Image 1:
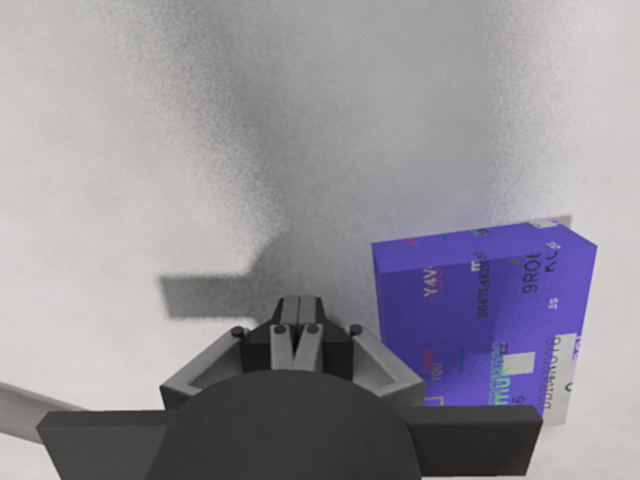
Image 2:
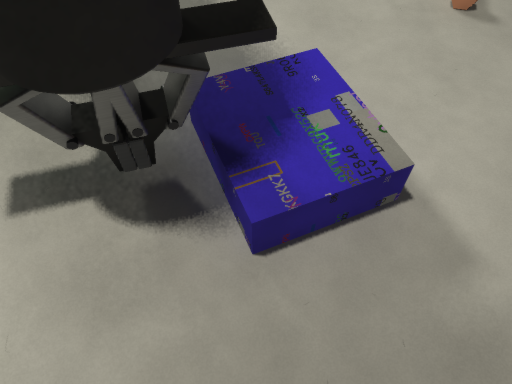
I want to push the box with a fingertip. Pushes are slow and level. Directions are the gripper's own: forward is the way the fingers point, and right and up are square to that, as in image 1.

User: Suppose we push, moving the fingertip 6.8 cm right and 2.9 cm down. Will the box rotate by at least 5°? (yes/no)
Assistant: yes

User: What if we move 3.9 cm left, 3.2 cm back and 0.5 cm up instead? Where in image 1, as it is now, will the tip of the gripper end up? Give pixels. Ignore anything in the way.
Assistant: (182, 361)
